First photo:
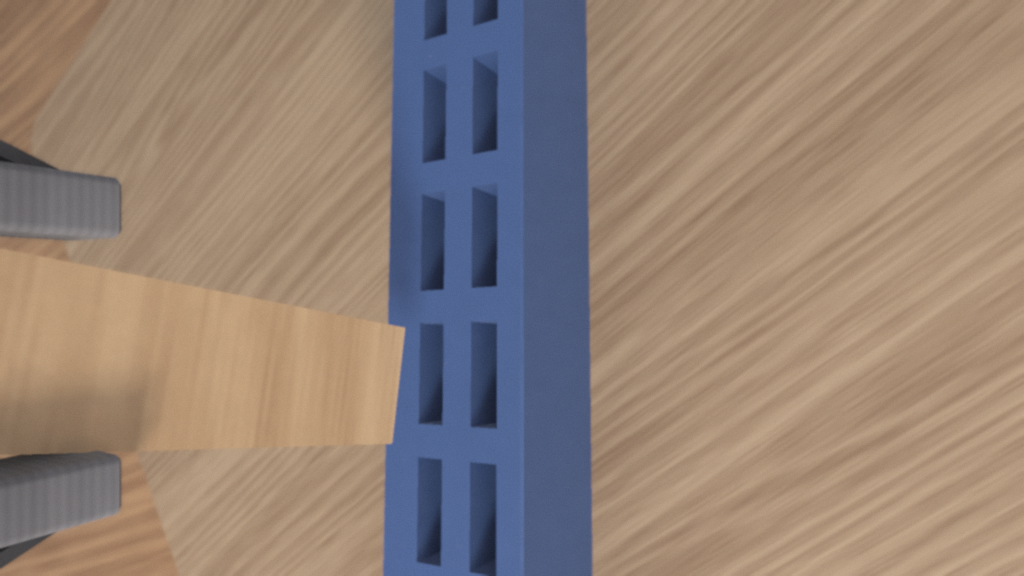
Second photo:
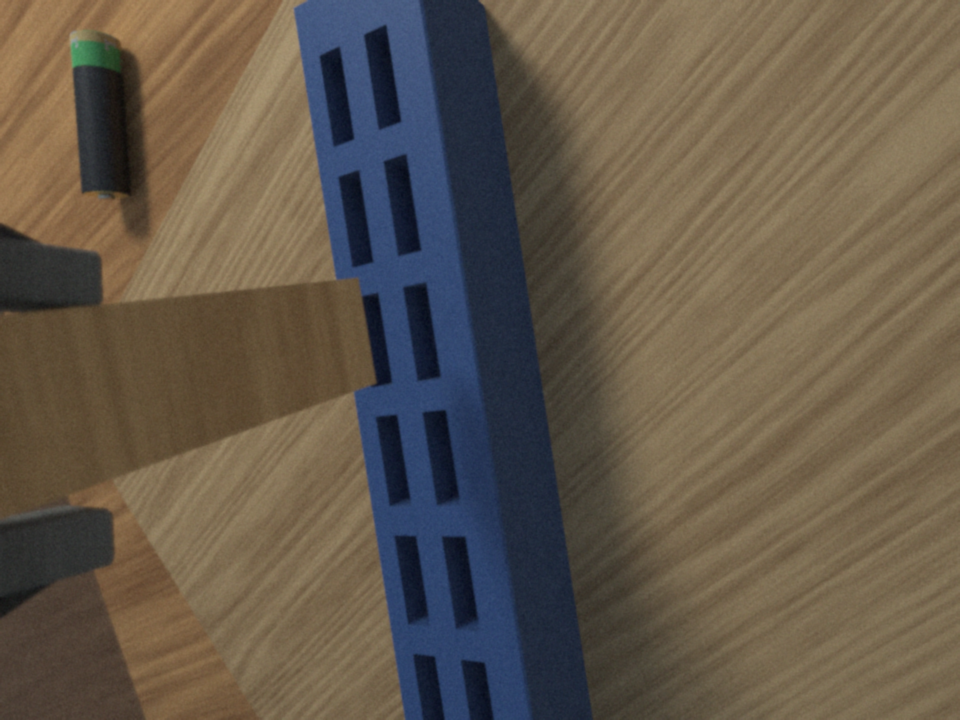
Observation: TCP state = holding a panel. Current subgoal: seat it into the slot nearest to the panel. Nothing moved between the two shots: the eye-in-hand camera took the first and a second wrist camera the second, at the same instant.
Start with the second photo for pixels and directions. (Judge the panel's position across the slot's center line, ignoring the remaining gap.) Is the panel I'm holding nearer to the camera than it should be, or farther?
It's farther than it should be.
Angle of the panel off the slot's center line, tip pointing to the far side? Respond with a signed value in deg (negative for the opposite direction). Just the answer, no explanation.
+1
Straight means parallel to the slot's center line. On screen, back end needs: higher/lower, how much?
Higher, 5°
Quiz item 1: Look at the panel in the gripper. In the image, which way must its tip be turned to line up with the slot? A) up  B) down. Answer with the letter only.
B
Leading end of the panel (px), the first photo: (387, 383)
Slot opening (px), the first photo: (431, 373)
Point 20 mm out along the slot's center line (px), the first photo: (359, 375)
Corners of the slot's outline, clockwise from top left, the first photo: (420, 323), (443, 322), (442, 425), (418, 423)
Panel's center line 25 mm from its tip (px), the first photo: (267, 373)
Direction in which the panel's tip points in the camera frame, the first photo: [0.51, 0.18, 0.84]
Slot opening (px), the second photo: (421, 332)
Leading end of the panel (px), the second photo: (356, 332)
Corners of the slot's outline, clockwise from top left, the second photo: (403, 287), (426, 281), (441, 378), (417, 381)
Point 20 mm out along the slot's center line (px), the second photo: (359, 338)
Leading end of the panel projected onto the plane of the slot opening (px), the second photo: (407, 327)
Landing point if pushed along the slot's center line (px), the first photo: (444, 380)
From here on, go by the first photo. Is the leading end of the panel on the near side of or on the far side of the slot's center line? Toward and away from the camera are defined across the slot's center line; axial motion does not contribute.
Near side
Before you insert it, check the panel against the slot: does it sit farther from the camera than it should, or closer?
Closer
